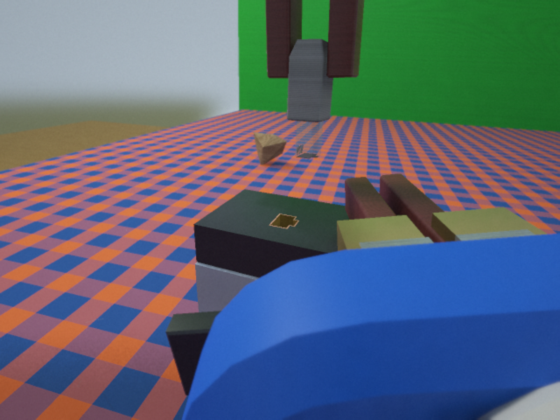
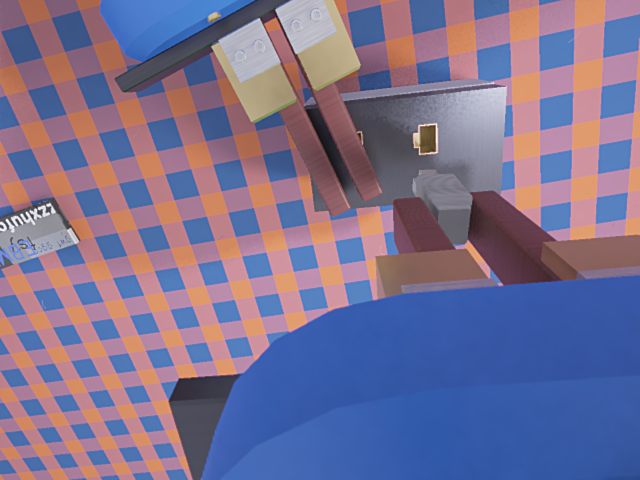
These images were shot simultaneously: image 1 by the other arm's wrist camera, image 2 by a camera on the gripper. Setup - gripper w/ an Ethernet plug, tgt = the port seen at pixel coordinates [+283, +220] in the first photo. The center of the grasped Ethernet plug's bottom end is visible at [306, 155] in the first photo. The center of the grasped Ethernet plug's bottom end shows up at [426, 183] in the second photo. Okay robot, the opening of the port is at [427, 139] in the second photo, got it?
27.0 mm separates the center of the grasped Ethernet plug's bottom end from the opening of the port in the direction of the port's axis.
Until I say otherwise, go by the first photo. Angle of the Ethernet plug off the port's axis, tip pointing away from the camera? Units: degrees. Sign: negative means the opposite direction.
-2.2
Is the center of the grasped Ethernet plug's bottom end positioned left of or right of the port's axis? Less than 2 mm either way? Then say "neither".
Right
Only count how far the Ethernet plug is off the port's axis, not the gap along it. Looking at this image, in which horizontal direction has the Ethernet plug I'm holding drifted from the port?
To the right.
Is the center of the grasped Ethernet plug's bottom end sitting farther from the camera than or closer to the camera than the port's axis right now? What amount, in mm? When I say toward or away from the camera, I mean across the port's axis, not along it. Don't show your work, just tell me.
10 mm farther
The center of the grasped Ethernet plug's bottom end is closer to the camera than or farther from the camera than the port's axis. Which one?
Farther
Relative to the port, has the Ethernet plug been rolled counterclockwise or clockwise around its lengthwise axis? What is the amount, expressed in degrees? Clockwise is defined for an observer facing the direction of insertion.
3.8° clockwise
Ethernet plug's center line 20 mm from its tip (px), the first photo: [309, 107]
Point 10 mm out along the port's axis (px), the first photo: [284, 199]
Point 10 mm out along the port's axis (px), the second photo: [431, 143]
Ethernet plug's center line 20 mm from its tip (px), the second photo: [436, 200]
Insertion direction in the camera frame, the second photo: [0.06, -0.40, 0.91]
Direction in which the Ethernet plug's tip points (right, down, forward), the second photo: [0.04, -0.43, 0.90]
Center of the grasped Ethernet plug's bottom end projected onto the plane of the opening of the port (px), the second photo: [416, 167]
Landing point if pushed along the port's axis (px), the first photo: [302, 212]
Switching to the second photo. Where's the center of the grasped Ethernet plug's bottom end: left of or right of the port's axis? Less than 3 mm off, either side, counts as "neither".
Left
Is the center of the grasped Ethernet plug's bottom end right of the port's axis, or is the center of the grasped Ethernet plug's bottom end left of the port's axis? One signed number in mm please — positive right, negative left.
-4
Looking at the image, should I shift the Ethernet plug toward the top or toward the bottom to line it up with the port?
Shift it toward the top of the image.
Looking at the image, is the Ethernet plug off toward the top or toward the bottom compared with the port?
It's off toward the bottom of the image.
